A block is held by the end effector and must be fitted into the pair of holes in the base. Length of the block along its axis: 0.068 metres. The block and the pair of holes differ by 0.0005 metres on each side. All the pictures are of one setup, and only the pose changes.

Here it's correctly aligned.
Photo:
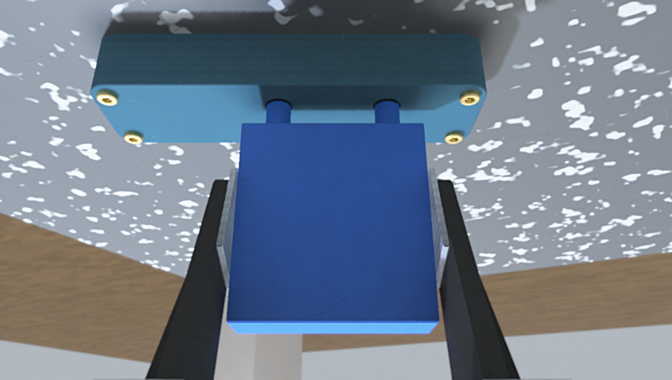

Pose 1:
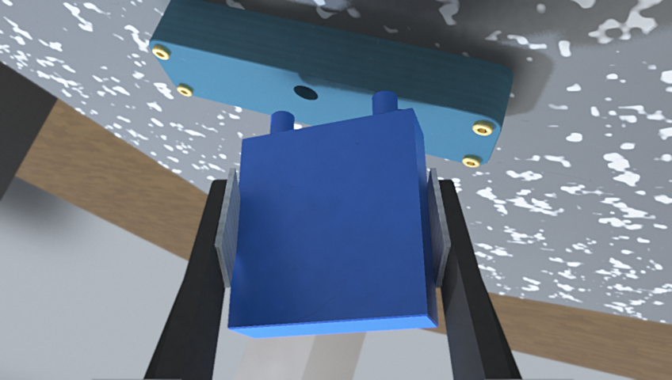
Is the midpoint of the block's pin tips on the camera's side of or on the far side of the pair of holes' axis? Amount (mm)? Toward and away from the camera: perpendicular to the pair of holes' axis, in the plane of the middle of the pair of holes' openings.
6.0 mm to the camera's side
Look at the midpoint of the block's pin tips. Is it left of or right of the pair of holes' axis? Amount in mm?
6.4 mm left
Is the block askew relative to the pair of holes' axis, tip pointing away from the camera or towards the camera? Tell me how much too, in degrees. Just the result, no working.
7° away
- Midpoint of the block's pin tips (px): (332, 106)
